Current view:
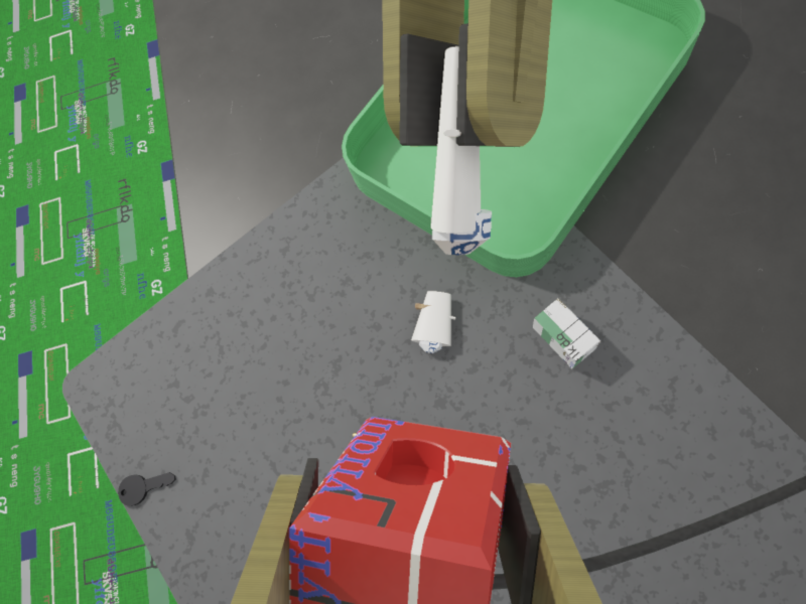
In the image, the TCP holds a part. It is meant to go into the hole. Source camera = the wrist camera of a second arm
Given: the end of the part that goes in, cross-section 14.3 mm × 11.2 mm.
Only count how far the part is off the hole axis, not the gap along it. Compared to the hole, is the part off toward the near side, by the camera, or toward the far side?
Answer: Toward the far side, 25.6 mm.

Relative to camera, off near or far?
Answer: Far

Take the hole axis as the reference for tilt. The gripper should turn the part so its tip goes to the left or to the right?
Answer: So the tip goes to the left.

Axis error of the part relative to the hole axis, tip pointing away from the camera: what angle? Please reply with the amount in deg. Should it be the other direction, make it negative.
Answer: -1

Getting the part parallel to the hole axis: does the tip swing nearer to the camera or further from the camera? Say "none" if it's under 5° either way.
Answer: none

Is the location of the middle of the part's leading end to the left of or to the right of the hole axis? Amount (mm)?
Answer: Right, 6.1 mm

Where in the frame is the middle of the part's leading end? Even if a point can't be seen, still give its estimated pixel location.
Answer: [455, 252]

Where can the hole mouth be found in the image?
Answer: [410, 460]

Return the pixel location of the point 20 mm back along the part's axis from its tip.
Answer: [458, 155]

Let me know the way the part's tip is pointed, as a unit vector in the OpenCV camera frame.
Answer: [-0.01, 0.97, 0.24]

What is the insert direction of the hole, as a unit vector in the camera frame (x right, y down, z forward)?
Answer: [-0.05, 0.96, 0.26]

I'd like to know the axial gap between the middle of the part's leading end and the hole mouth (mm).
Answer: 34.9 mm

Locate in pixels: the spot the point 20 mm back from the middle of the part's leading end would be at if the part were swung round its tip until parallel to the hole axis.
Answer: [462, 155]

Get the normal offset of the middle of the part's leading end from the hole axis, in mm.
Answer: 26.3 mm
